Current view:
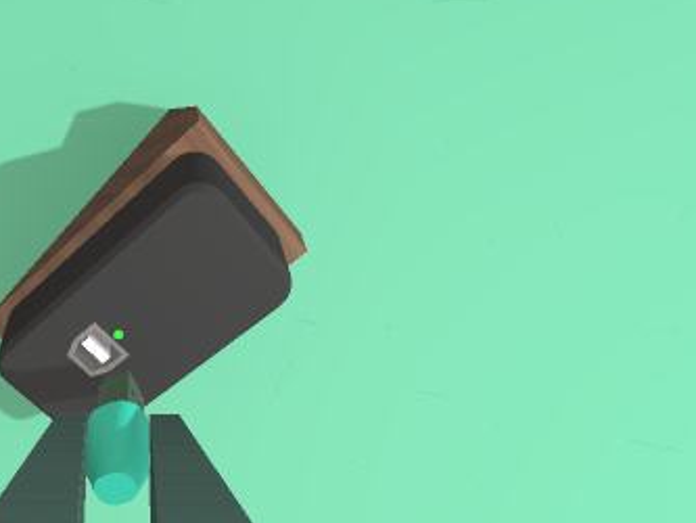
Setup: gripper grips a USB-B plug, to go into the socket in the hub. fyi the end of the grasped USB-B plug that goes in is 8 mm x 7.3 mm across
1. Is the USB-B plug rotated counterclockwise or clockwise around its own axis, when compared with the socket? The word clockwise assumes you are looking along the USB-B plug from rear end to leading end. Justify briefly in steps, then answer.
Across its leading end, its midline runs from (105,396) to (136,384)
Matched to the socket, that would run from (108,400) to (133,380)
So it's rolled about 19° clockwise
Answer: Clockwise

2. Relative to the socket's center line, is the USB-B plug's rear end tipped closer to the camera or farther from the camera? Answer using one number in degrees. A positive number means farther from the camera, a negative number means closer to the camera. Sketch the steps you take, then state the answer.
If it were straight, the USB-B plug would be seen about 34° from end-on
It's seen about 34° from end-on
Its rear end leans 34 - 34 = 0°
Answer: 0

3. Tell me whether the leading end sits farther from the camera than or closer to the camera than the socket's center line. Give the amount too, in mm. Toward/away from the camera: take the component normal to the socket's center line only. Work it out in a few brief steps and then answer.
Leading end at (120,390), socket at (95,352)
Gap along the axis ≈ 5.4 mm
Pushed straight in, it lands at (121,376)
Its miss has a component of 21.4 px farther from the camera
Scale that way ≈ 4.03 px/mm
Offset = 21.4 / 4.03 = 5.3 mm
Answer: 5.3 mm farther
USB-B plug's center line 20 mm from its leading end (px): (117,449)
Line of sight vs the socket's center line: 31°
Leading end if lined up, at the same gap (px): (94,366)
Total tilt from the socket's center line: 0°
